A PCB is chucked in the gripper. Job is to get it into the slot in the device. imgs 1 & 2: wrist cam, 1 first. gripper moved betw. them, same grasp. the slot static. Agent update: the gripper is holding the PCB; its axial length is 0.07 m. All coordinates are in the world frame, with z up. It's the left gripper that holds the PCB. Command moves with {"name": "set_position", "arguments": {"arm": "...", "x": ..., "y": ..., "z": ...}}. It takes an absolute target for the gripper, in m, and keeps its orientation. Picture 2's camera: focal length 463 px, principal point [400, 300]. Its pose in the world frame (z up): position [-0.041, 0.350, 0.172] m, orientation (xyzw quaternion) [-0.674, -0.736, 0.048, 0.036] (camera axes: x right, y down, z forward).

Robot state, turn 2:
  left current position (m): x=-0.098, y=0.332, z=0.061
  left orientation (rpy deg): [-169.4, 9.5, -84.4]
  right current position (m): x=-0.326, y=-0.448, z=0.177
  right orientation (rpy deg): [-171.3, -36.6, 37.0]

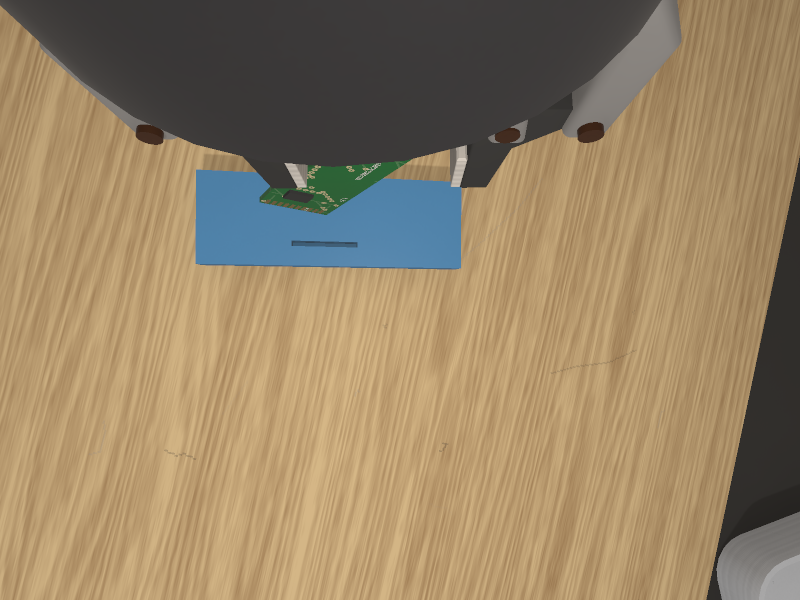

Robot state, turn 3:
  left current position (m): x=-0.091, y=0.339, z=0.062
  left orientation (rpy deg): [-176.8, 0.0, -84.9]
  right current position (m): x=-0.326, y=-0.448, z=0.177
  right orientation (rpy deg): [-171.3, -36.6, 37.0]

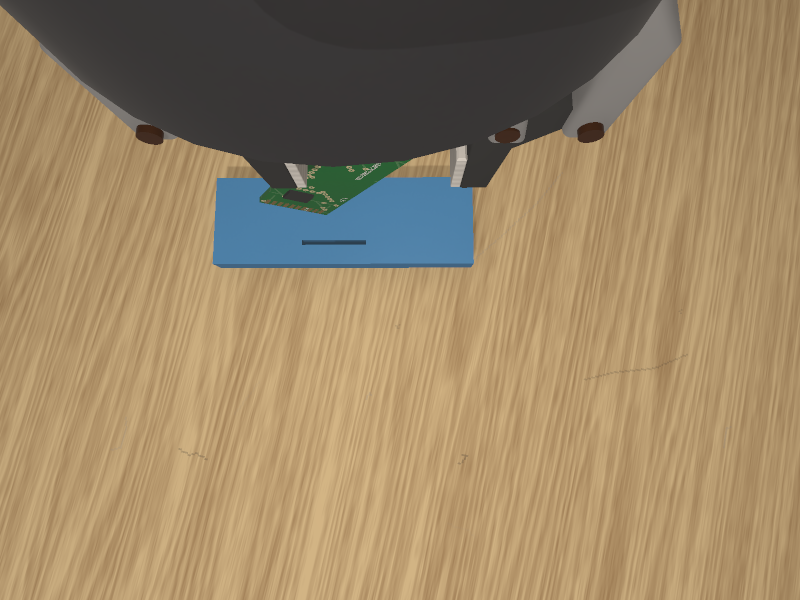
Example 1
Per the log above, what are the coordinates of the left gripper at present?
x=-0.091, y=0.339, z=0.062
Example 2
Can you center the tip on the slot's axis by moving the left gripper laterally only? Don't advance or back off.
{"name": "set_position", "arguments": {"arm": "left", "x": -0.084, "y": 0.350, "z": 0.062}}
